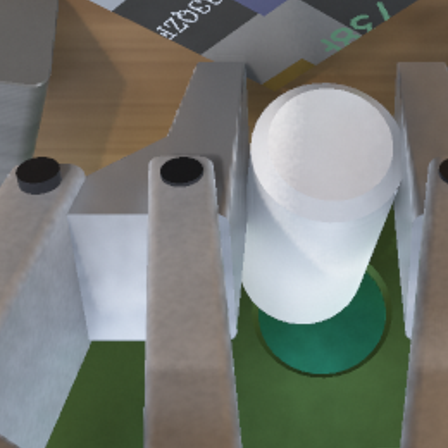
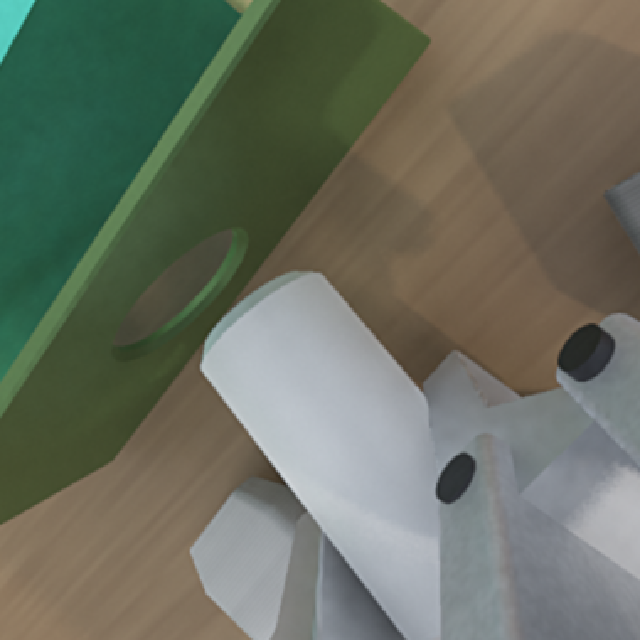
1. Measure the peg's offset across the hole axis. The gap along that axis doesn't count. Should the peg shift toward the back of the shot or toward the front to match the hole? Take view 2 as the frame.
Toward the front
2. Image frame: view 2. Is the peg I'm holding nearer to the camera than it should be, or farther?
It's farther than it should be.
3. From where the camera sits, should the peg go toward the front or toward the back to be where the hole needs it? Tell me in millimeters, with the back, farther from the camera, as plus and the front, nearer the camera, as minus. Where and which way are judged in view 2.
-1.9 mm
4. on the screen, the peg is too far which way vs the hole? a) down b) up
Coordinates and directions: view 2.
b
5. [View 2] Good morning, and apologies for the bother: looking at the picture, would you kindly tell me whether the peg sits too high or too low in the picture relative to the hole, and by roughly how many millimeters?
Too high, by 4.6 mm
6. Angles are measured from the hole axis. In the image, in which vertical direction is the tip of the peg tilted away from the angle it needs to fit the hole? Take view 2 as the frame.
Up
